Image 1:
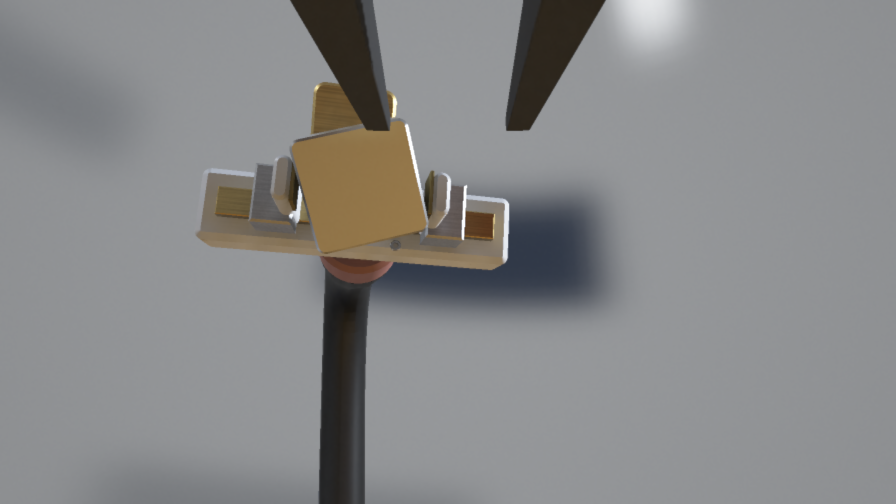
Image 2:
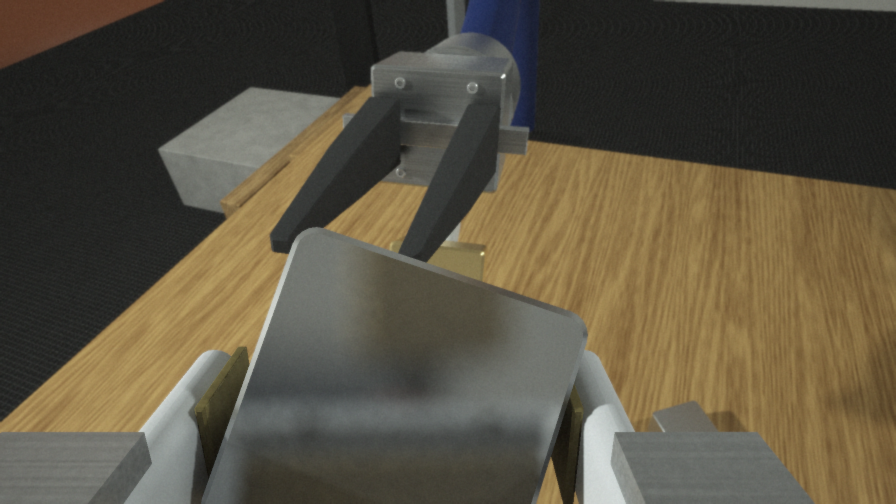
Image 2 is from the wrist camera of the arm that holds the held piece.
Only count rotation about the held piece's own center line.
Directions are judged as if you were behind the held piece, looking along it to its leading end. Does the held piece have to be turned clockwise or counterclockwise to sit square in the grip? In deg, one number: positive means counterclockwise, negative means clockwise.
18.5
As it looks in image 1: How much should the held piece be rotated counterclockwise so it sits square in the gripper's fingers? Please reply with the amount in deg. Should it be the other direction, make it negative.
-18.5
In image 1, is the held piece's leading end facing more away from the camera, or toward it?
Toward
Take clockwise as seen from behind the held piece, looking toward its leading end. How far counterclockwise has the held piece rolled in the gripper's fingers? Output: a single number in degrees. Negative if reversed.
-18.5
